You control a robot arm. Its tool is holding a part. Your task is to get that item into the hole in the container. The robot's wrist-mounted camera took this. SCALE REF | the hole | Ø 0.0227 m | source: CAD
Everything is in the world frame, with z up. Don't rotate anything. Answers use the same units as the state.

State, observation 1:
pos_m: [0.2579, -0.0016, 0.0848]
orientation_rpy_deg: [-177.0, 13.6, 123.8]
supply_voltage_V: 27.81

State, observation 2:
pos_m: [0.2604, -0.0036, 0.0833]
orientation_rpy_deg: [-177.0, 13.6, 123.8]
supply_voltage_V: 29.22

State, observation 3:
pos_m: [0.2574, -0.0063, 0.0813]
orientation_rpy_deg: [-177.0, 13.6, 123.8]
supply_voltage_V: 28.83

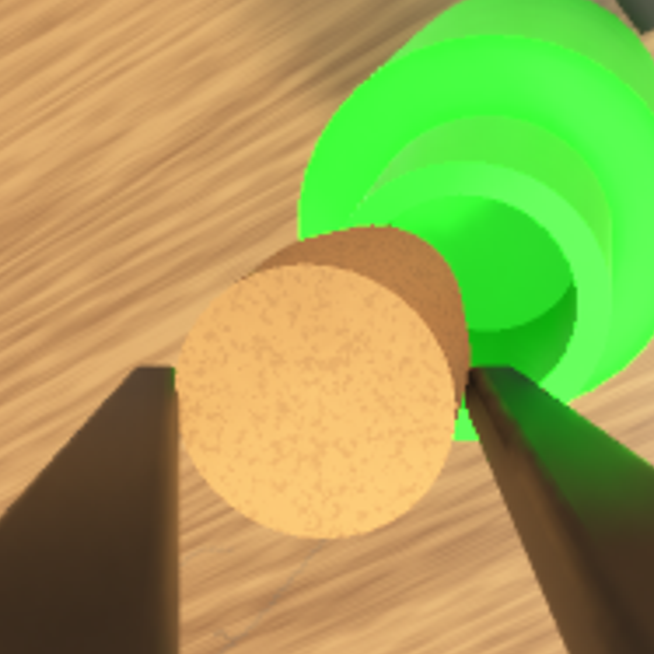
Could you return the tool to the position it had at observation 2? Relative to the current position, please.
[0.0030, 0.0027, 0.0020]
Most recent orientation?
[-177.0, 13.6, 123.8]
